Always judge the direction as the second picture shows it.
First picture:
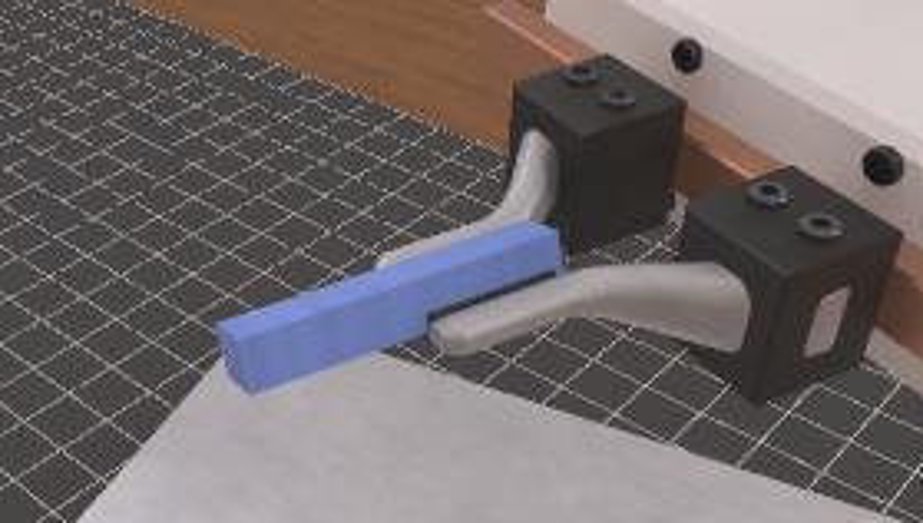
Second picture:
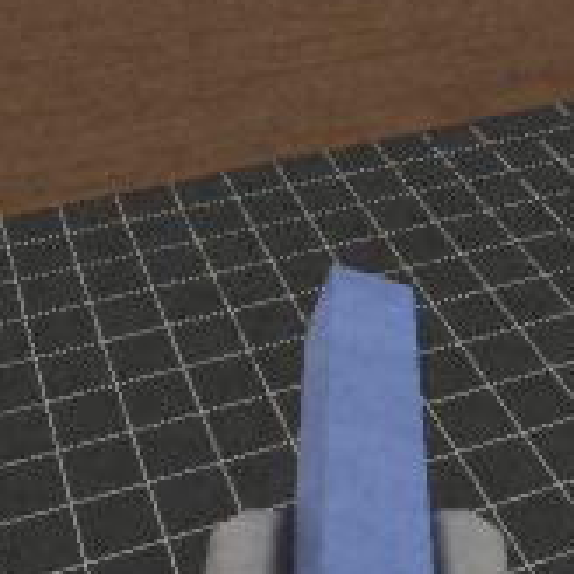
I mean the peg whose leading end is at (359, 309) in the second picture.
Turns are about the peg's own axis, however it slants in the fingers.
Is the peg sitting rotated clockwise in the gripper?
Yes
